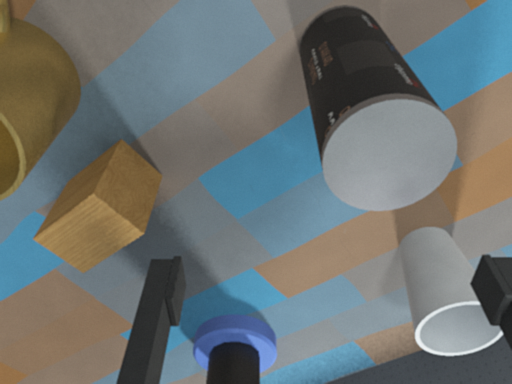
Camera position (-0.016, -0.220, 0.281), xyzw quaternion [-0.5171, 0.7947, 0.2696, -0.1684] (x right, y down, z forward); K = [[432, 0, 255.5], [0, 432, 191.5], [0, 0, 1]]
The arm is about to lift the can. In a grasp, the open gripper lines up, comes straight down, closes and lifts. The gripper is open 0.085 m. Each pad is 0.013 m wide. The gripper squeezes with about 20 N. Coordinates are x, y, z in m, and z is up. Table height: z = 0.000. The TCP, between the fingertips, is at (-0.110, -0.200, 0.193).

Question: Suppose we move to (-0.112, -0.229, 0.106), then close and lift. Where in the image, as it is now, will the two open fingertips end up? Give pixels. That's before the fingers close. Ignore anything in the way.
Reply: (272, 107) and (466, 105)

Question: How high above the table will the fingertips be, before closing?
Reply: 0.106 m

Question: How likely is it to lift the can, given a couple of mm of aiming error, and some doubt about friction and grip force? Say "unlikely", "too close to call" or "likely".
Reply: likely
